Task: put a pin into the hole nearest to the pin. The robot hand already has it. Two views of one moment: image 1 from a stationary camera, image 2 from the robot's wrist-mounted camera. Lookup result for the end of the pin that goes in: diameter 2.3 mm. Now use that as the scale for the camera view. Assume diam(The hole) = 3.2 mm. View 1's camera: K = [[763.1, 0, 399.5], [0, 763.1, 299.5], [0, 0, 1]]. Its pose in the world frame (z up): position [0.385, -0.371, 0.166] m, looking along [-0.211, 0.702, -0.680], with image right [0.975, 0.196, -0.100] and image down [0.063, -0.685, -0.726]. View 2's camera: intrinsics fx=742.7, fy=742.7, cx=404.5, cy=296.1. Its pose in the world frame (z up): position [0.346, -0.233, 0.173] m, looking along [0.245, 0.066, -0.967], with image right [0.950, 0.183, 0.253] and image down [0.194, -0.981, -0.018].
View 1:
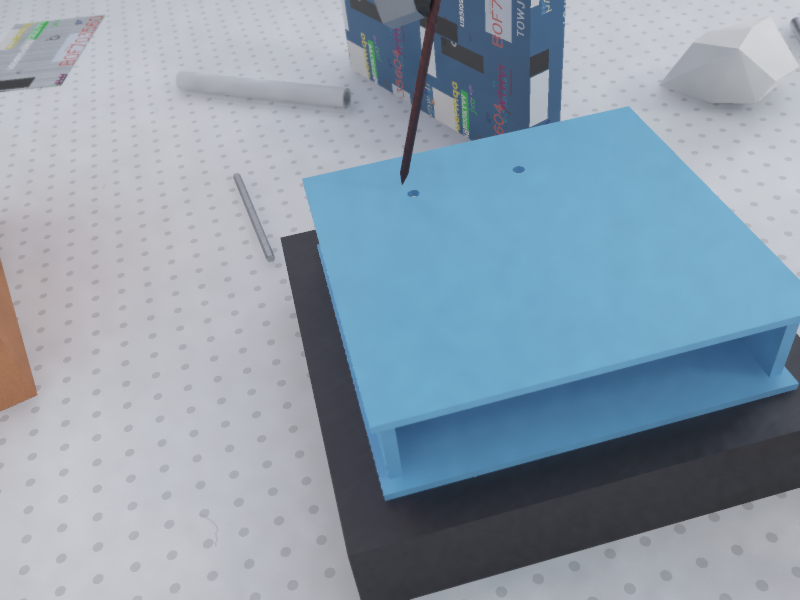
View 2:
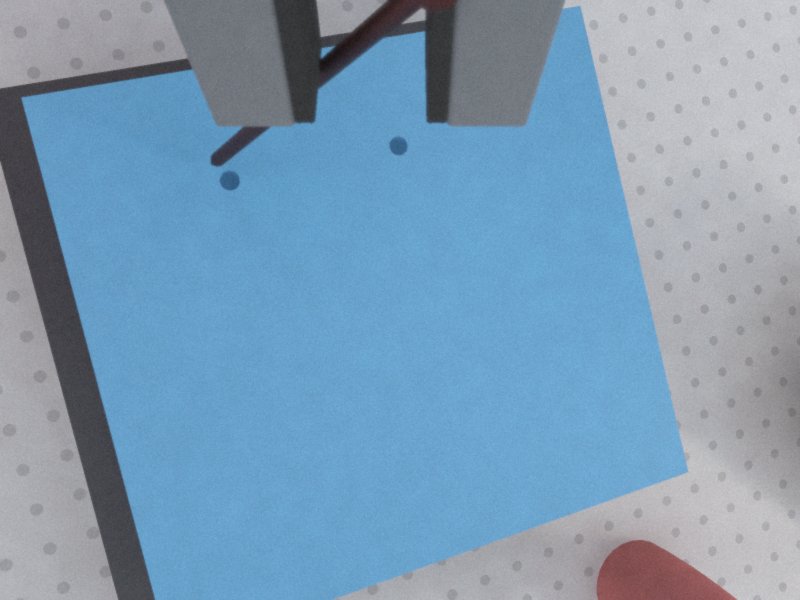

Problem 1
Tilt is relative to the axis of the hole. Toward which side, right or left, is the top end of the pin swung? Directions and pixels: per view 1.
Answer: right
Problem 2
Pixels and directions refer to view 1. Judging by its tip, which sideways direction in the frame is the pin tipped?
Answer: Left
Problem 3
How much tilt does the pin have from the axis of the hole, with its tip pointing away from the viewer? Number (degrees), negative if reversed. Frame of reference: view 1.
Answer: -2
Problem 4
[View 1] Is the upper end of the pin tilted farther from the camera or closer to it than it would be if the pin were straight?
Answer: farther
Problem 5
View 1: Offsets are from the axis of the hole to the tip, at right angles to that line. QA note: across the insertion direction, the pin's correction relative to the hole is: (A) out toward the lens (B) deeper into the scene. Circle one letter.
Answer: A
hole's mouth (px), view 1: (413, 193)
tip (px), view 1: (402, 184)
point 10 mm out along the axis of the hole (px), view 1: (409, 160)
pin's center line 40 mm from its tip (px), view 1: (429, 35)
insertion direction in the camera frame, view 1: [0.10, 0.73, 0.68]
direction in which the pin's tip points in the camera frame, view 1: [-0.15, 0.75, 0.64]
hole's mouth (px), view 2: (229, 180)
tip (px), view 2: (211, 164)
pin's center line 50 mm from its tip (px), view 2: (344, 54)
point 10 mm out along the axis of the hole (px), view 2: (231, 168)
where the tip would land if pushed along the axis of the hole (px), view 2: (211, 166)
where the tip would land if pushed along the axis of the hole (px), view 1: (402, 189)
